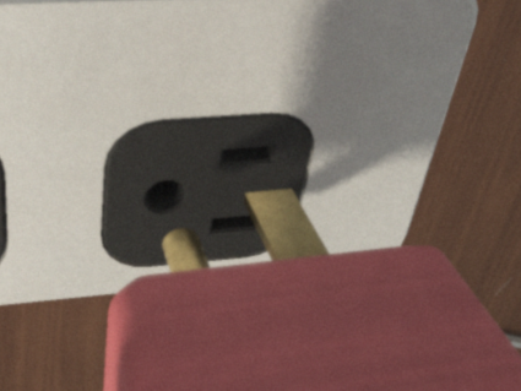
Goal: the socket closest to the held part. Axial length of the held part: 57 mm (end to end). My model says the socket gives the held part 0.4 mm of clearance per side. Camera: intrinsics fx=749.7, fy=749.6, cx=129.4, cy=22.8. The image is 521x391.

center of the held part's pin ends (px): (222, 234)
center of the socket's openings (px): (206, 193)
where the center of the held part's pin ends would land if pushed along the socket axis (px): (207, 192)
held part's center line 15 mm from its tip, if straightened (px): (258, 332)
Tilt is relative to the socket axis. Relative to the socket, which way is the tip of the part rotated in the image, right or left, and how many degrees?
Left, 2 degrees
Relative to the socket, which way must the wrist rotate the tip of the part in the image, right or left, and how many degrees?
Right, 2 degrees
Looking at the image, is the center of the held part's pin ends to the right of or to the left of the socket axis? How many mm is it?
0 mm
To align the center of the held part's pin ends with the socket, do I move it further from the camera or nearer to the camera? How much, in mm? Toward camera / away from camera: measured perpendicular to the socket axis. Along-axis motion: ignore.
0 mm
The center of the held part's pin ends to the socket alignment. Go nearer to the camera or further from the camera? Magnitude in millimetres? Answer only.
0 mm
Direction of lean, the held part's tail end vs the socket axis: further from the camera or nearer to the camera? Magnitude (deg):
nearer, 1 degree
